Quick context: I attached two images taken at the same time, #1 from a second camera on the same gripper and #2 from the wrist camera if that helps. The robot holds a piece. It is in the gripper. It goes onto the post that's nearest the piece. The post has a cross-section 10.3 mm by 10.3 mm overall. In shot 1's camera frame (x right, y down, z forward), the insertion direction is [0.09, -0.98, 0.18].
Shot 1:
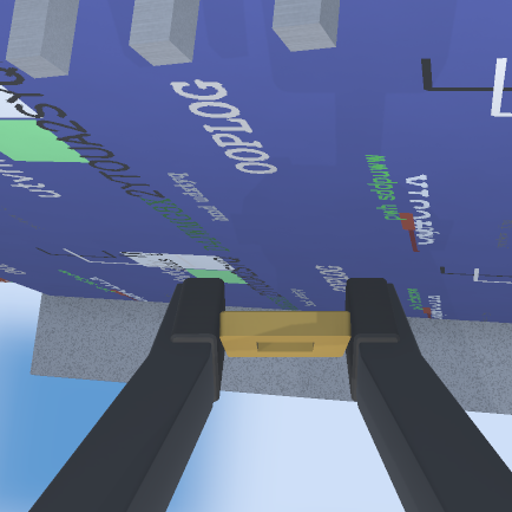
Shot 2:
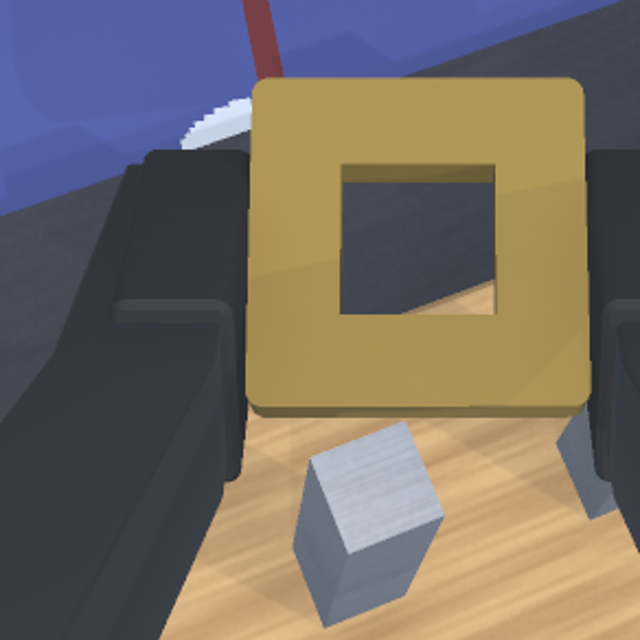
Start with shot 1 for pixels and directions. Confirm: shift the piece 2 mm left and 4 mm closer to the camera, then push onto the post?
Not yet. Swing the piece's back end 5 degrees left and 4 degrees farther from the camera, pivoting on its leading end. Roll it 22 degrees counterclockwise, as seen from its back end. Then make that move, and slide it straight on.
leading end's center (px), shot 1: (285, 323)
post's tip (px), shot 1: (304, 37)
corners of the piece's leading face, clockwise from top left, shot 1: (219, 310), (350, 310), (341, 335), (228, 335)
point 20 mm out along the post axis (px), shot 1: (296, 128)
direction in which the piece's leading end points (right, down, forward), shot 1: [0.00, -0.97, 0.25]
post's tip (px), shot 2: (377, 486)
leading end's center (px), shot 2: (418, 254)
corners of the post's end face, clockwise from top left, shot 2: (309, 457), (405, 420), (445, 515), (348, 554)
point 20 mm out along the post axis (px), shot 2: (393, 437)
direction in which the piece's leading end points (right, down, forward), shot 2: [-0.01, 0.29, 0.96]
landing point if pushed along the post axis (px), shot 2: (363, 445)
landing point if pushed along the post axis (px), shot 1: (310, 47)
